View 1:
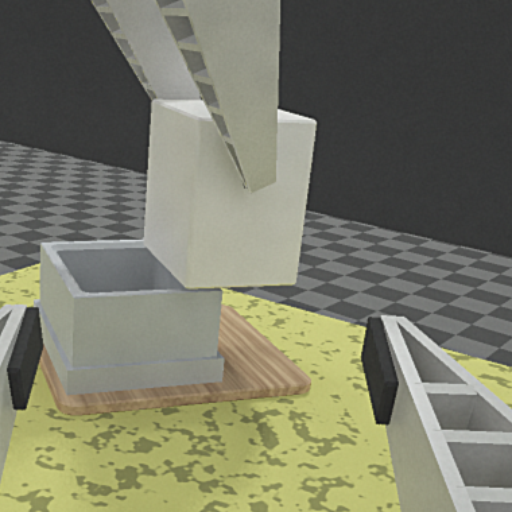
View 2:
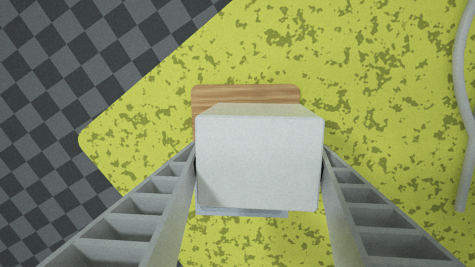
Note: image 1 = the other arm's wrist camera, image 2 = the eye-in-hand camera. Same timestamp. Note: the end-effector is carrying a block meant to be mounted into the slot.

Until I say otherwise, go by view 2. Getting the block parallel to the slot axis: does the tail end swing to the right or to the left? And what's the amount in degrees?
0°

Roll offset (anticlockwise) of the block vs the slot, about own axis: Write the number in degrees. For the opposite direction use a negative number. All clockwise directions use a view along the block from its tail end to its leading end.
-1

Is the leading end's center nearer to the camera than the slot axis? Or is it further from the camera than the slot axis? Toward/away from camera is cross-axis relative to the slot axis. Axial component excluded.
Nearer

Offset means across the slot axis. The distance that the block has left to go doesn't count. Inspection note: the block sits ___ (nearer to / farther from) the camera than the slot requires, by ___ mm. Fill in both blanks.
Nearer to, 31 mm

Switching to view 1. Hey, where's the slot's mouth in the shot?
[124, 264]

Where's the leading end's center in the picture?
[215, 263]

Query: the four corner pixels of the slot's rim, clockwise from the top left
[55, 245], [156, 242], [203, 285], [85, 291]

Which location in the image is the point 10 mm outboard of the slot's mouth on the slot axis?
[126, 237]

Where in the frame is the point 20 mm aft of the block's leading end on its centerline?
[220, 208]

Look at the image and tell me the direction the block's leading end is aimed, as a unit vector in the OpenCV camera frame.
[-0.06, 0.94, 0.32]

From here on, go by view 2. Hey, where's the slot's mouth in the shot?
[241, 180]

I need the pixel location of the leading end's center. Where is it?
[258, 136]

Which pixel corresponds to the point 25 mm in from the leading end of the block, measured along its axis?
[257, 146]

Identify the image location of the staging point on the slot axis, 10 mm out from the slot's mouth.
[239, 187]

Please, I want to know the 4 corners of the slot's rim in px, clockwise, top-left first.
[200, 150], [282, 151], [280, 211], [202, 208]

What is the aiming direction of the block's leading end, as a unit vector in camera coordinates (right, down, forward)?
[0.08, -0.21, 0.97]

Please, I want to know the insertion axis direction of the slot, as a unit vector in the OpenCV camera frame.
[0.08, -0.21, 0.97]

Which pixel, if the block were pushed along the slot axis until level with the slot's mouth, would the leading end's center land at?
[258, 135]

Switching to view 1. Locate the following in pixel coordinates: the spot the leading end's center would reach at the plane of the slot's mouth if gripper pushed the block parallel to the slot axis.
[214, 270]
